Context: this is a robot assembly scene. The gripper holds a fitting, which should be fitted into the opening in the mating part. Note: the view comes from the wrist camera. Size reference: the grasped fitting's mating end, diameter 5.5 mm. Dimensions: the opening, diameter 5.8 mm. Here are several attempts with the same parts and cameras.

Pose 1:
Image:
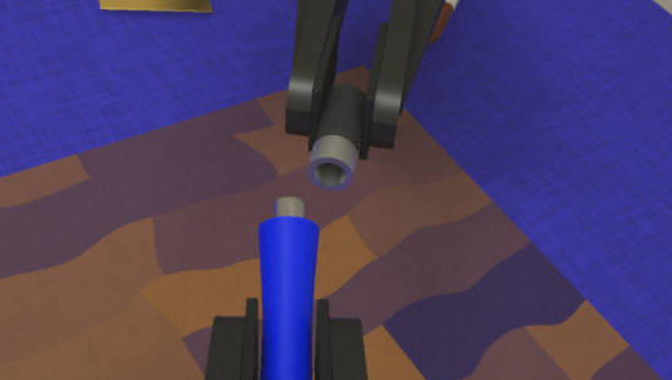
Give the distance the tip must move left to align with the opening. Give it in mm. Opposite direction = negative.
-5.9
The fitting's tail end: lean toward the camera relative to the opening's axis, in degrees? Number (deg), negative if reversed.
-14.5

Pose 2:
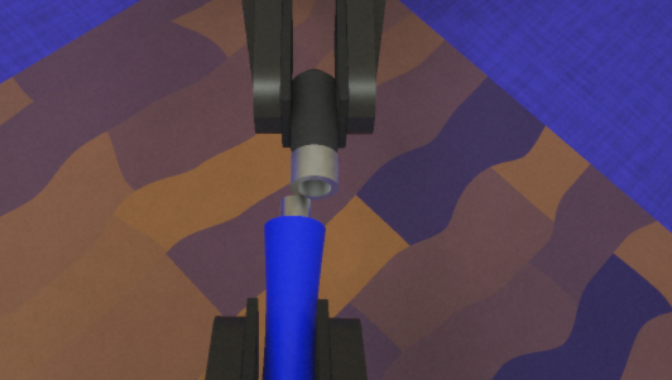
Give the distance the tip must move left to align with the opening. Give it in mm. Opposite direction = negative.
-3.2
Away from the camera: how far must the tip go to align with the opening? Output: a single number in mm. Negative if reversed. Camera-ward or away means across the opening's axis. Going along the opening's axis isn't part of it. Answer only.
-2.5
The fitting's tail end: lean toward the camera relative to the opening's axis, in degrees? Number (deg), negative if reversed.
-2.4

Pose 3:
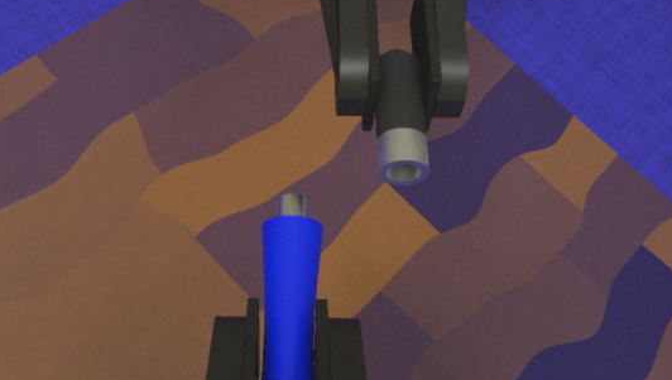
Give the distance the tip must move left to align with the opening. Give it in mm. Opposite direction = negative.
-18.9
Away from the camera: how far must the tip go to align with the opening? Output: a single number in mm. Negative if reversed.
-7.1
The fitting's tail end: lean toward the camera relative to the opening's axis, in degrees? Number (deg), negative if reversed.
-3.1

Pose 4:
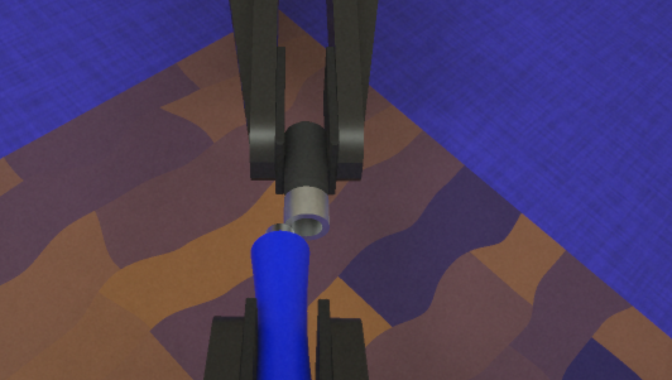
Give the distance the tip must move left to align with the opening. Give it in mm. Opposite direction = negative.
-5.0
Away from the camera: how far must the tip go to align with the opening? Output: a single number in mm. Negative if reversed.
-1.1
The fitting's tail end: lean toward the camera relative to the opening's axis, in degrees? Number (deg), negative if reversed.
14.6
